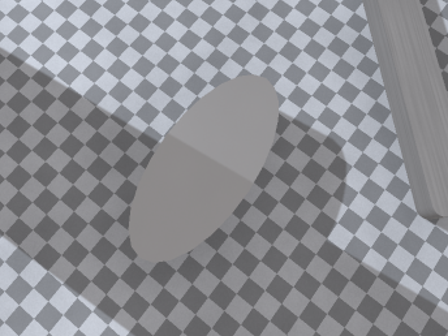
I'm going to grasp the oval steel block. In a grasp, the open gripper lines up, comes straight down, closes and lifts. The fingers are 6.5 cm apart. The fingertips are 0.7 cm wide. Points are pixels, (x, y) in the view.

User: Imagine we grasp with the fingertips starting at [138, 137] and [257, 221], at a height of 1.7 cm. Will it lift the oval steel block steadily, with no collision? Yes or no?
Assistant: Yes
